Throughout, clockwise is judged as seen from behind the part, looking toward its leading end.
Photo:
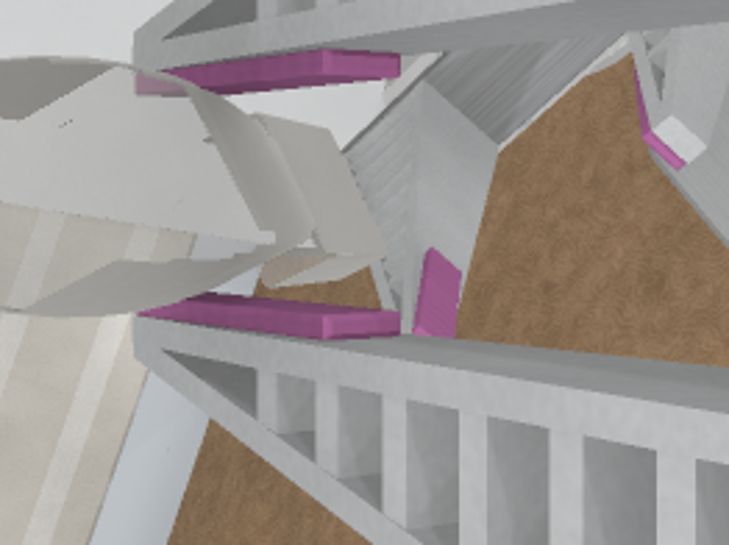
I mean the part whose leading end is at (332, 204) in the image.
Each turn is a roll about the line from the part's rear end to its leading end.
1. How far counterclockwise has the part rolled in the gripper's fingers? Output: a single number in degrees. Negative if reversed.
+27
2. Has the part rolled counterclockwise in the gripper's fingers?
yes
